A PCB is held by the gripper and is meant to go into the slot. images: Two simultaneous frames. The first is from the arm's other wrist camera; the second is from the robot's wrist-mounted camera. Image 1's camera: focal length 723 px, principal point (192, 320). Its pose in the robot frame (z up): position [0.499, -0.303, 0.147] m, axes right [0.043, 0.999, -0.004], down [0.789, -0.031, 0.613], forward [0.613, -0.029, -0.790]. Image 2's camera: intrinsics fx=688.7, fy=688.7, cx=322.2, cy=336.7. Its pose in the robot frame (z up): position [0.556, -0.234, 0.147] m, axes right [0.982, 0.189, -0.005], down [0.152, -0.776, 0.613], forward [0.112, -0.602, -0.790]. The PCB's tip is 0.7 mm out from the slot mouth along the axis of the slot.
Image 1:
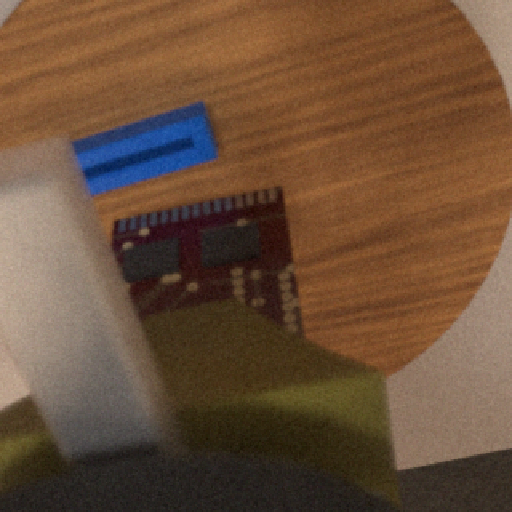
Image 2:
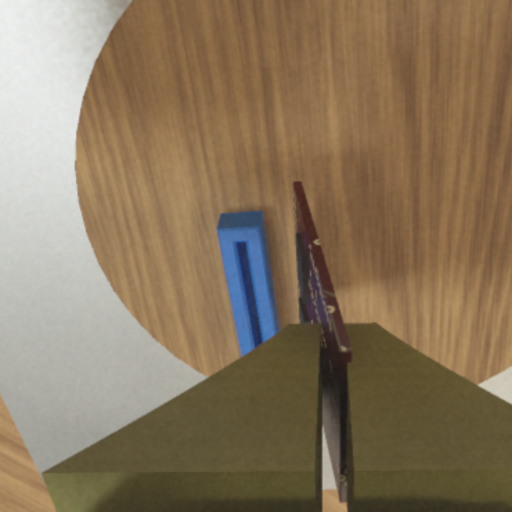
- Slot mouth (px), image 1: (107, 169)
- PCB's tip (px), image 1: (196, 206)
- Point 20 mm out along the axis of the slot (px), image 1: (95, 226)
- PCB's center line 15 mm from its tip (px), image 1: (197, 261)
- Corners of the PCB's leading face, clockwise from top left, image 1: (113, 219), (281, 184), (283, 191), (116, 226)
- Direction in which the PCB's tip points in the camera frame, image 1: [-0.01, -0.74, 0.68]
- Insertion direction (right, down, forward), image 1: [0.00, -0.61, 0.79]
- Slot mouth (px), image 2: (252, 309)
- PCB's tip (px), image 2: (300, 254)
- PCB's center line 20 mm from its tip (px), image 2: (315, 314)
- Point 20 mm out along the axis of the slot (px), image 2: (243, 370)
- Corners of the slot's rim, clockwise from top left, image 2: (235, 243), (245, 243), (266, 367), (257, 367)
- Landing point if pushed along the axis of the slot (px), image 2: (300, 252)
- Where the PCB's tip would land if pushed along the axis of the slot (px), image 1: (196, 204)

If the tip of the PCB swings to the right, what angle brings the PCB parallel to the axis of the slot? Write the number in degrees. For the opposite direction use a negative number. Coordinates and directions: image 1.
+1.8

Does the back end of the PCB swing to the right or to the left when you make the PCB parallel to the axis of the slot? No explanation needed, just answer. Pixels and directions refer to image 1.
Left

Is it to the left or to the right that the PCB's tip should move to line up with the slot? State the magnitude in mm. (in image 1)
Left, 16.9 mm

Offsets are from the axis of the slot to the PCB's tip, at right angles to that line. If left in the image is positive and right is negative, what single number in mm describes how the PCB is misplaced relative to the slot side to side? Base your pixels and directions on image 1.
-16.9 mm

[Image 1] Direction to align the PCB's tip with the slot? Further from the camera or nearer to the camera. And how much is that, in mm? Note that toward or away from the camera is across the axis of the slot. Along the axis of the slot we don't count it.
Nearer, 5.0 mm

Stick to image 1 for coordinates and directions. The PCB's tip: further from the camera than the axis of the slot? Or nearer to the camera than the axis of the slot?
Further

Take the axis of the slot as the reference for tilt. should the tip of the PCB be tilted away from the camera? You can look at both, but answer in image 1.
yes

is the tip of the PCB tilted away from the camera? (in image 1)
no

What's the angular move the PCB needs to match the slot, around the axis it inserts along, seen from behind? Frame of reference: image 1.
3.5 degrees counterclockwise

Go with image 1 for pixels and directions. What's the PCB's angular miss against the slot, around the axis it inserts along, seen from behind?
3.5 degrees clockwise

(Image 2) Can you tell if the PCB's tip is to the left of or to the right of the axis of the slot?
Right
